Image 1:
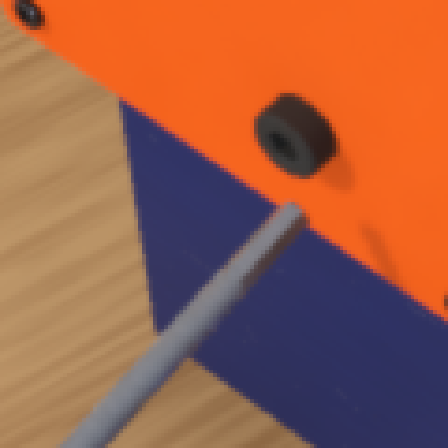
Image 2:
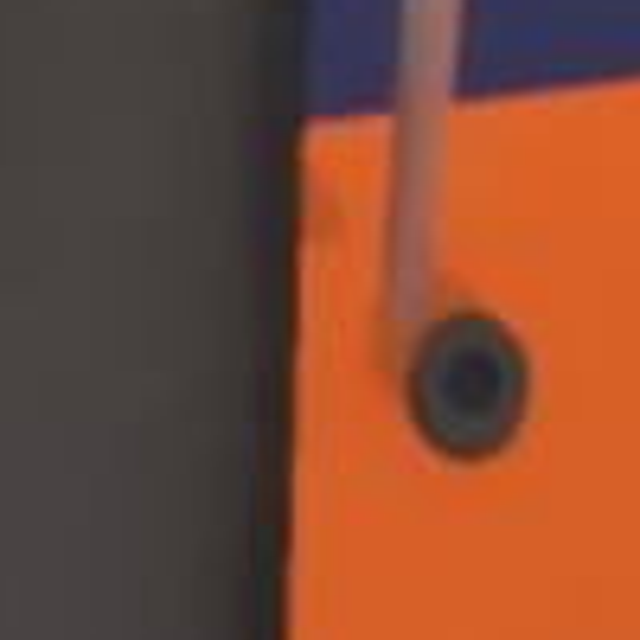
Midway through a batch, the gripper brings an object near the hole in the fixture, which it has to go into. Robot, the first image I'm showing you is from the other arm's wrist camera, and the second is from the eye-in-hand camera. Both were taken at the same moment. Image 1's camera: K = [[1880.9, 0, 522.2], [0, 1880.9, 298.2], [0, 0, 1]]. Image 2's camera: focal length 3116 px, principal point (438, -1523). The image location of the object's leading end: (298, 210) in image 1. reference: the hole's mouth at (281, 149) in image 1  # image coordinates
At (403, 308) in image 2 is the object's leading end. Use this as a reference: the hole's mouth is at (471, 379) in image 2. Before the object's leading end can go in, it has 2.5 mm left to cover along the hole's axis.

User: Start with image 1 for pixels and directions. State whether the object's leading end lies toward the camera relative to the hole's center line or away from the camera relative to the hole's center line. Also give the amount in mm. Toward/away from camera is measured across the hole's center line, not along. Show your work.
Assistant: Tip at (298, 210), hole at (281, 149)
Gap along the axis ≈ 2.5 mm
Pushed straight in, it lands at (314, 195)
Its miss has a component of 8.6 px away from the camera
Scale that way ≈ 4.36 px/mm
Offset = 8.6 / 4.36 = 2.0 mm
Answer: 2.0 mm away
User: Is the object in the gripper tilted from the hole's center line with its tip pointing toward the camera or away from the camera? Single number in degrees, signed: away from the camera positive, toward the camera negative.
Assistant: -10
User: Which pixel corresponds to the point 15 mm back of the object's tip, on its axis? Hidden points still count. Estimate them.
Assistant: (200, 317)
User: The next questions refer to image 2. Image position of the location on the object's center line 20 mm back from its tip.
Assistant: (415, 170)
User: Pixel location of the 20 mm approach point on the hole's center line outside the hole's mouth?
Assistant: (490, 312)
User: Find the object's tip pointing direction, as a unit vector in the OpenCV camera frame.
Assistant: [-0.05, 0.80, 0.60]
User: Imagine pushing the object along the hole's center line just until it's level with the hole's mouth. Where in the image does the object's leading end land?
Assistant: (402, 316)
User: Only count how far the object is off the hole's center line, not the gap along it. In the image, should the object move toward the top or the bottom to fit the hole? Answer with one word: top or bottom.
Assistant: bottom
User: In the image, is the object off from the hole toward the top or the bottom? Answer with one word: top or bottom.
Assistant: top
